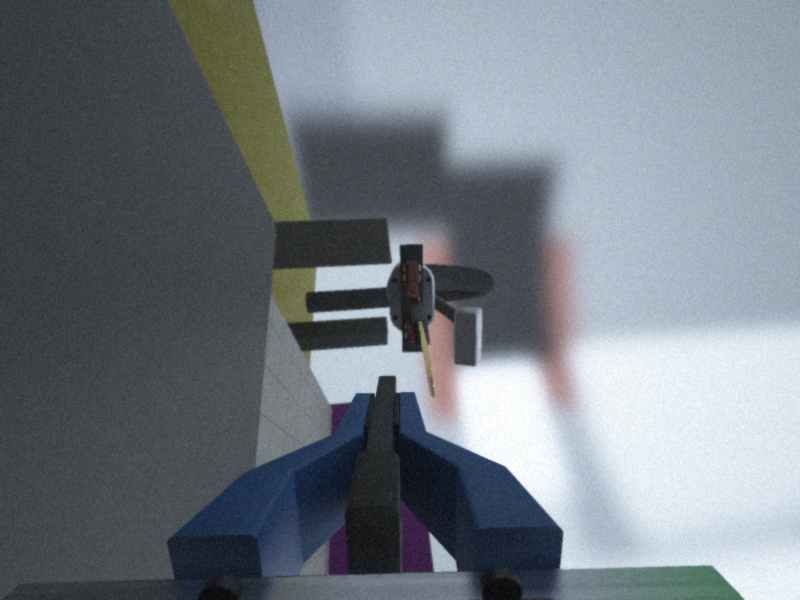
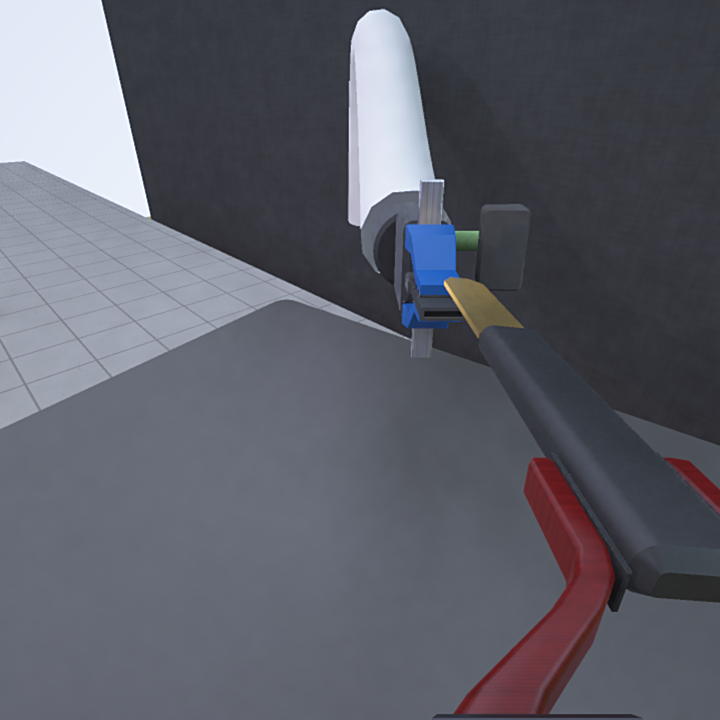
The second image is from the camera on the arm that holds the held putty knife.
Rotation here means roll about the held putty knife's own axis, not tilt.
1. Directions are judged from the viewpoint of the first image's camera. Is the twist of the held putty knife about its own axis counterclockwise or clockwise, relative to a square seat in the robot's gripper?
counterclockwise

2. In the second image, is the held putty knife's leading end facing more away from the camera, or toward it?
away
